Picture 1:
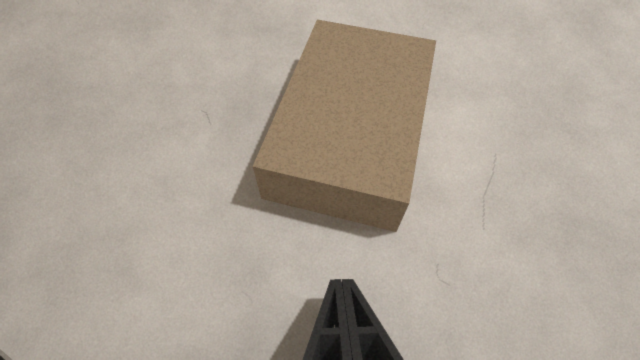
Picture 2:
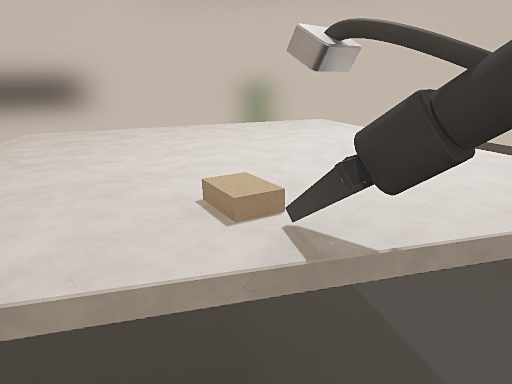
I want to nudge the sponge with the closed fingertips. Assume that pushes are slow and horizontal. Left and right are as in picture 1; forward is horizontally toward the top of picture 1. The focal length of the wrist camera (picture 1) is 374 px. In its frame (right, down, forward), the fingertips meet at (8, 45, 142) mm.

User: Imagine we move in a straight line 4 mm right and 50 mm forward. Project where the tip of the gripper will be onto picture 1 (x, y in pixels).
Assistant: (346, 183)

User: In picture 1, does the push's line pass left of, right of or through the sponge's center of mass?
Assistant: Through it

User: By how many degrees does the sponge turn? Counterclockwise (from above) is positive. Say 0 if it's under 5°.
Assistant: 0
